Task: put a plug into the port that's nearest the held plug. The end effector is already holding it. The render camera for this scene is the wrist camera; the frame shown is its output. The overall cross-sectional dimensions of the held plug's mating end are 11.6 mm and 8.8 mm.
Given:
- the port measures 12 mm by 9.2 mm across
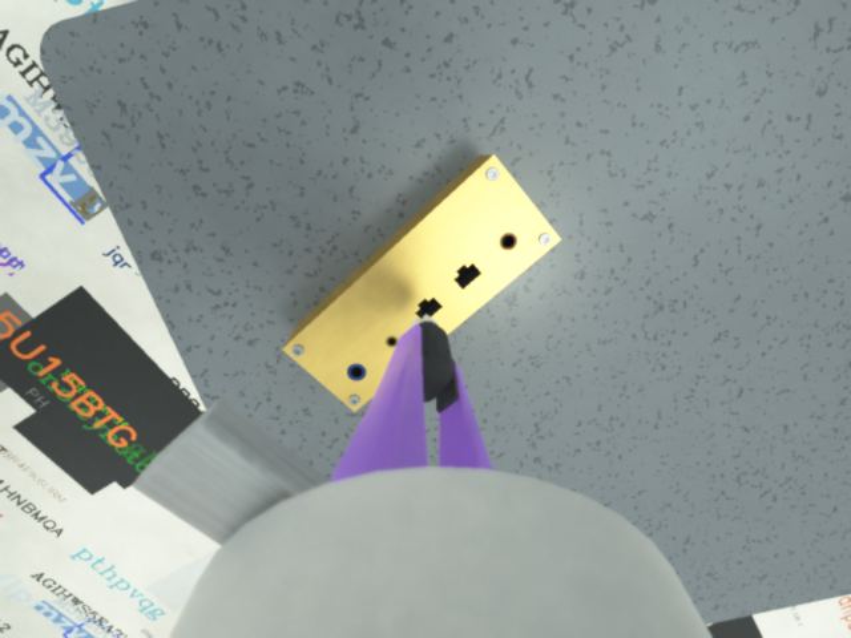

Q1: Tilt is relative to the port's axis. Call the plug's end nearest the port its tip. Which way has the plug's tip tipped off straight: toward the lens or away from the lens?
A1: Away from the lens, by 2°.
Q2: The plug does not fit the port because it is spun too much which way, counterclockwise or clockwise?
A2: counterclockwise
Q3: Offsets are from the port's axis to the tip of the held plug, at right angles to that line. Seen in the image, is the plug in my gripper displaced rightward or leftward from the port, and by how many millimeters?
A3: Leftward, 4 mm
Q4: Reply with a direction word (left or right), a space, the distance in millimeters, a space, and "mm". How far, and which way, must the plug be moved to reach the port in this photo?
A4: right 4 mm
